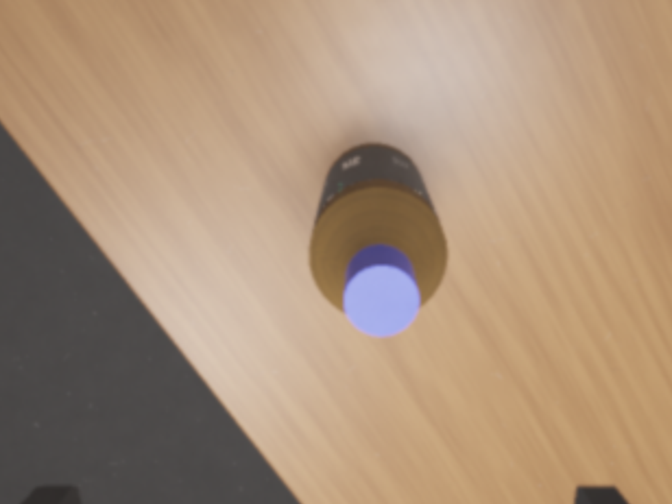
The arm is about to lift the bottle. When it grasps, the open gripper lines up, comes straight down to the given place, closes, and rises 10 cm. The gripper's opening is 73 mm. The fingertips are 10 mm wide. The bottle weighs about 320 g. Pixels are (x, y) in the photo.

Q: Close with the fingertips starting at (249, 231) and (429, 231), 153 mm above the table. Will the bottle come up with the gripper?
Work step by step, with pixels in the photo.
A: Way in: clear.
The fingers overlap it by 30 mm from their tips.
They only catch its edge, so the first finger pushes it aside.
Answer: No
